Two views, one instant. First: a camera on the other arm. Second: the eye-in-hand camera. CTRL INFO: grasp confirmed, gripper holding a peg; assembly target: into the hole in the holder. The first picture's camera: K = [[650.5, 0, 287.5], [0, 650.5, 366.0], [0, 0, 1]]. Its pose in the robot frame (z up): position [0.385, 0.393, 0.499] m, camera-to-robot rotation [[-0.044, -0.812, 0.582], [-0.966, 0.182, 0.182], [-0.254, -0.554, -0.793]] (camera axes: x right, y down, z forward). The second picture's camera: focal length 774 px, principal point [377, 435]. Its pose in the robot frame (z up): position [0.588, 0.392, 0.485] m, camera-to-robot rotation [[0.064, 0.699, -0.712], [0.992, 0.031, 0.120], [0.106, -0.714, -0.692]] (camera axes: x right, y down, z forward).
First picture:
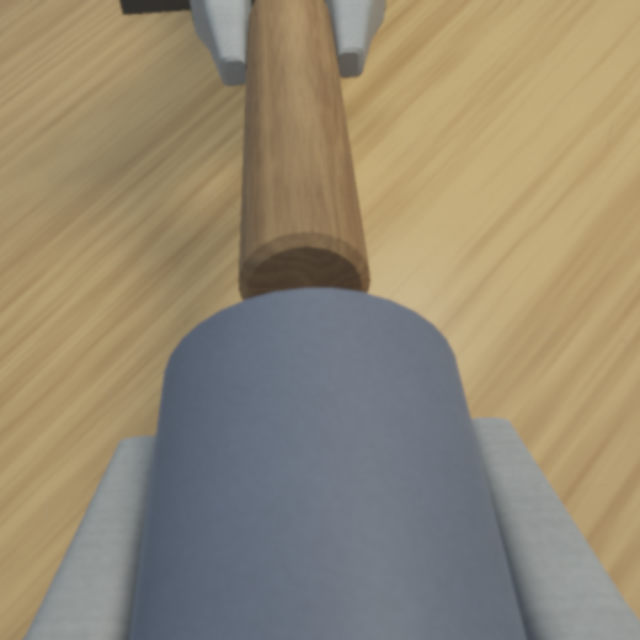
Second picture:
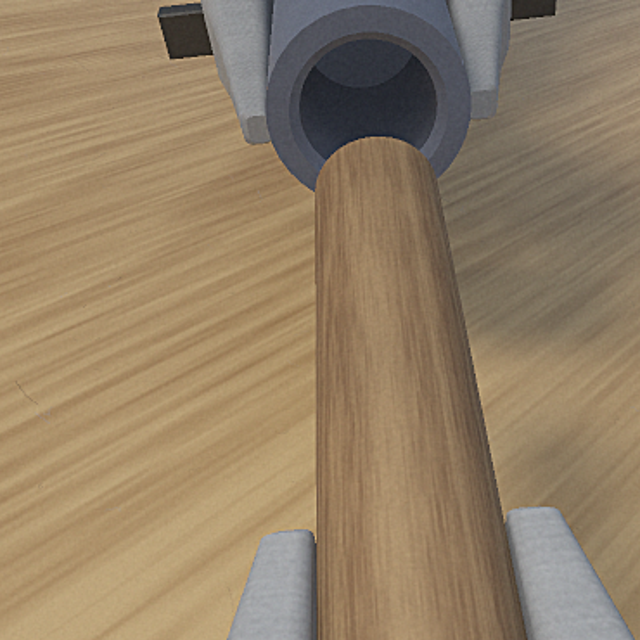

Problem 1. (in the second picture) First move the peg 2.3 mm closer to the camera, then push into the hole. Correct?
Yes. It's already straight, so go ahead.
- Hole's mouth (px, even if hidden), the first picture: [310, 395]
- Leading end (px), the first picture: [304, 291]
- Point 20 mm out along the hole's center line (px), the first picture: [304, 295]
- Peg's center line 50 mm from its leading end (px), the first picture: [295, 130]
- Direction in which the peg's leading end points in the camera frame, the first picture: [0.02, 0.77, -0.64]
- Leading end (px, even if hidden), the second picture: [376, 190]
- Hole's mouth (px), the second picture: [368, 115]
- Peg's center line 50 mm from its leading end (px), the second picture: [395, 387]
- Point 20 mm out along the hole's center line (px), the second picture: [374, 169]
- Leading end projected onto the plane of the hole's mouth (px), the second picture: [369, 126]
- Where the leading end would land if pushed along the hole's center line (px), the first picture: [311, 404]
